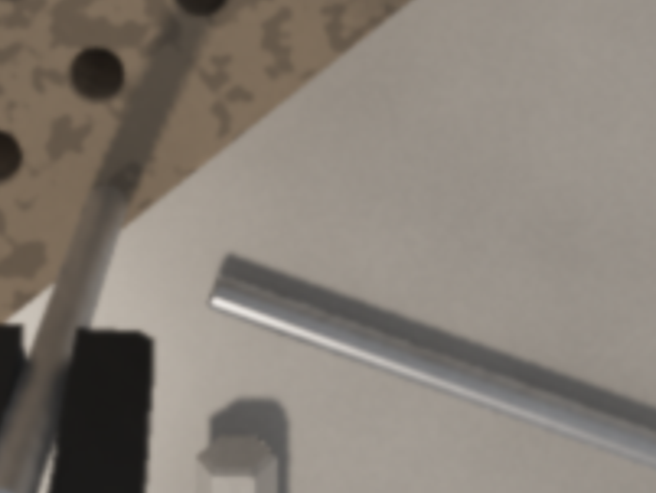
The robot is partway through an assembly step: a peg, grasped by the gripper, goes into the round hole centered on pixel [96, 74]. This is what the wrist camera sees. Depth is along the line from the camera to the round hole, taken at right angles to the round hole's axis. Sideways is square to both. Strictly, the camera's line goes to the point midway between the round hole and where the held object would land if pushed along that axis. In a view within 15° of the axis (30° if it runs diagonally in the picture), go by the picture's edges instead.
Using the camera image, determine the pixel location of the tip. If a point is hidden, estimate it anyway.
x=106, y=204
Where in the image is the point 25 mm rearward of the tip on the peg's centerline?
x=68, y=316
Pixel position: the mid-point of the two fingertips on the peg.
x=51, y=344
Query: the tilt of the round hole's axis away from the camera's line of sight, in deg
22
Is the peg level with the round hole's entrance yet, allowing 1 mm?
yes
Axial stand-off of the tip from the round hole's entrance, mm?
0.3 mm
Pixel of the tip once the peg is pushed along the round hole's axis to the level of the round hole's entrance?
x=106, y=203
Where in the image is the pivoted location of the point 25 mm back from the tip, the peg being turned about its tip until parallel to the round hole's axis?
x=61, y=332
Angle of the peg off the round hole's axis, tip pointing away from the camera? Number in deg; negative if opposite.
3
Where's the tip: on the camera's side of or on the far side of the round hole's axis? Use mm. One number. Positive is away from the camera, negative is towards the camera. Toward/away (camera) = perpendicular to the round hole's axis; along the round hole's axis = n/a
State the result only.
11.7
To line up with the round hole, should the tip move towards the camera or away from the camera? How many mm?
11.7 mm towards
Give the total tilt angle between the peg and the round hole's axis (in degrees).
3
